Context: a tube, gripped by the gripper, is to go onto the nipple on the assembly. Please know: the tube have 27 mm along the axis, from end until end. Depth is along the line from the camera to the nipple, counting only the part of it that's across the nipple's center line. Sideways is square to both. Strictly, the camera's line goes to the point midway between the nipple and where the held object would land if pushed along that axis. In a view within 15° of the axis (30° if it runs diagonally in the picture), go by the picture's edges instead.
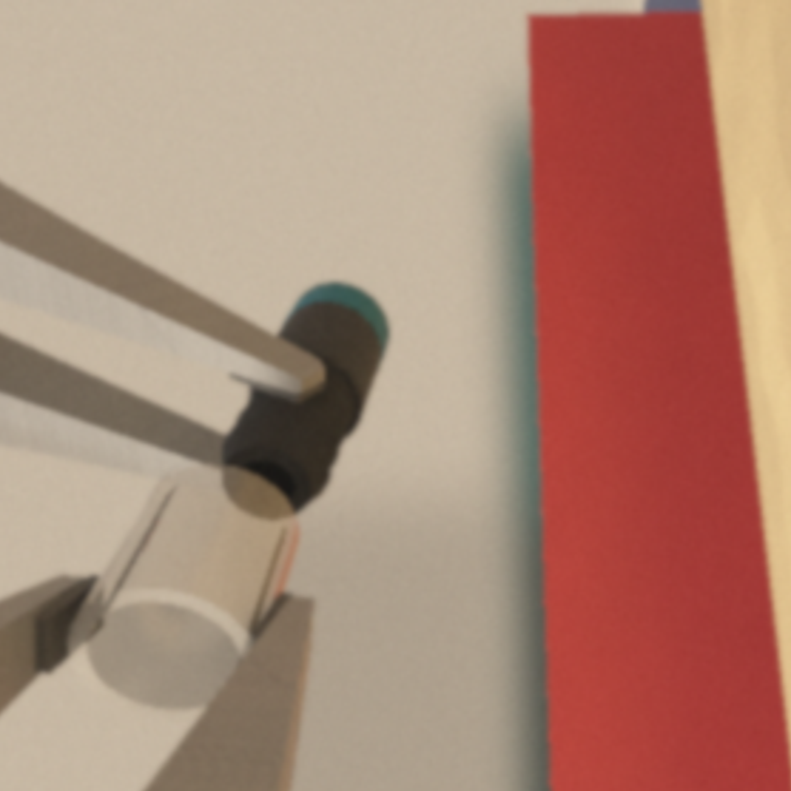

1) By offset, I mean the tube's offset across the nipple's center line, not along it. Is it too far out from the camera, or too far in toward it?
Too far out from the camera, 4.0 mm.
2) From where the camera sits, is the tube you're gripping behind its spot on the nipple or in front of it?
Behind
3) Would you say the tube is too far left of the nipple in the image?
Yes
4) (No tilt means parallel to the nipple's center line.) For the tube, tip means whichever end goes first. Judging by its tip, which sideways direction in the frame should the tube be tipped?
Right
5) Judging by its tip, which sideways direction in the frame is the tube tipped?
Left
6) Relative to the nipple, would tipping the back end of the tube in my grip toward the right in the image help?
No
